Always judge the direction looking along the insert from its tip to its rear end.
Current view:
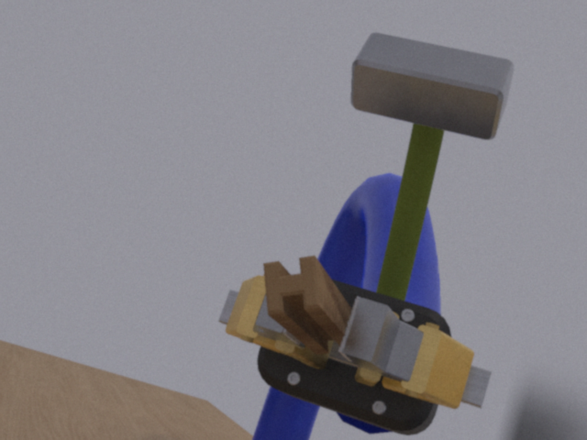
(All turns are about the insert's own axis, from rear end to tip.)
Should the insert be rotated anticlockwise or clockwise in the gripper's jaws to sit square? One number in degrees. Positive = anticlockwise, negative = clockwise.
-25
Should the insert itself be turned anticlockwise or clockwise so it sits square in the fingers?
clockwise
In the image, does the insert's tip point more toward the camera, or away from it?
toward
